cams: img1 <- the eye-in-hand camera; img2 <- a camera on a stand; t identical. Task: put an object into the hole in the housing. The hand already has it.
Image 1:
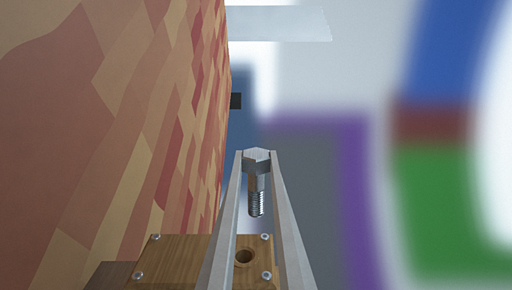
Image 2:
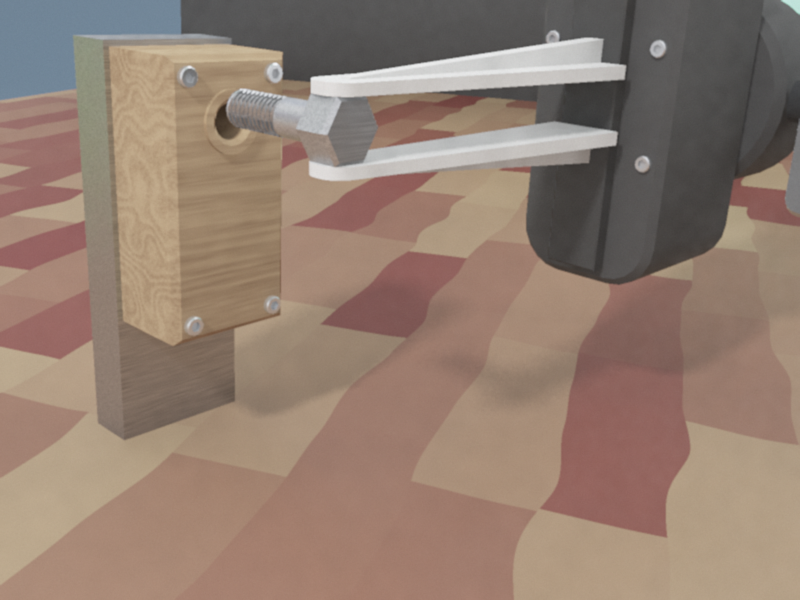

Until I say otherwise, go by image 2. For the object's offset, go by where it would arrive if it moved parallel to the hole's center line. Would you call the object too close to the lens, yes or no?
Yes
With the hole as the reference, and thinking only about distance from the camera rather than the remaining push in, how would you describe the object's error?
Closer to the camera than the target
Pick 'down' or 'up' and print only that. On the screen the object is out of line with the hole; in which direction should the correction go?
down
